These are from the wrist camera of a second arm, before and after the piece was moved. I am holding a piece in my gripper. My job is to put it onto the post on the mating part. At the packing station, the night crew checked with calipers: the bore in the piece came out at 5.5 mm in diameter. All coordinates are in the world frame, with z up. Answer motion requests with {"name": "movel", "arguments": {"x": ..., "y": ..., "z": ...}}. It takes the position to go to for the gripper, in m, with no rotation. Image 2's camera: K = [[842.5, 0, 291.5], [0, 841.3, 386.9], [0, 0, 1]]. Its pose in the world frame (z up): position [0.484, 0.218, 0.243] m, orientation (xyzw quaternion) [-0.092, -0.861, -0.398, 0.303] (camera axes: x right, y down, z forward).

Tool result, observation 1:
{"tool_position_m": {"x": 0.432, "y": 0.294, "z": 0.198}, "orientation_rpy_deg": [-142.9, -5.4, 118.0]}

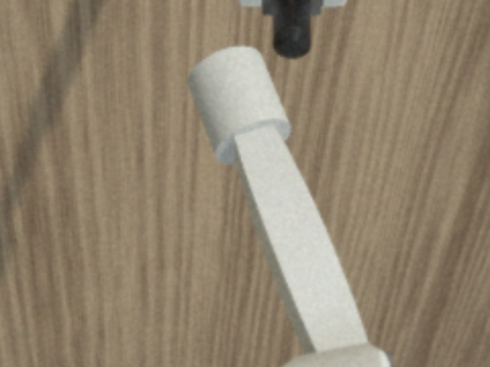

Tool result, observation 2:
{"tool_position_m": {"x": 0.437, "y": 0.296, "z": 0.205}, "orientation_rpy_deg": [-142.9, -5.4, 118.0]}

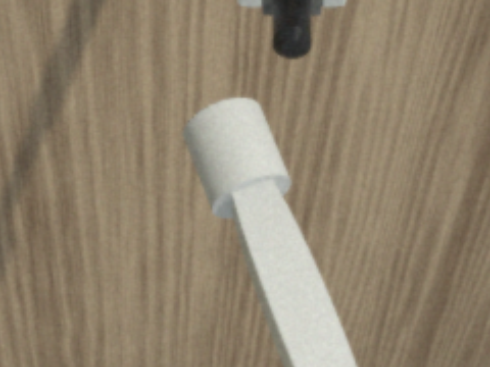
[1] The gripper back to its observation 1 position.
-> {"name": "movel", "arguments": {"x": 0.432, "y": 0.294, "z": 0.198}}
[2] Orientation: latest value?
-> [-142.9, -5.4, 118.0]
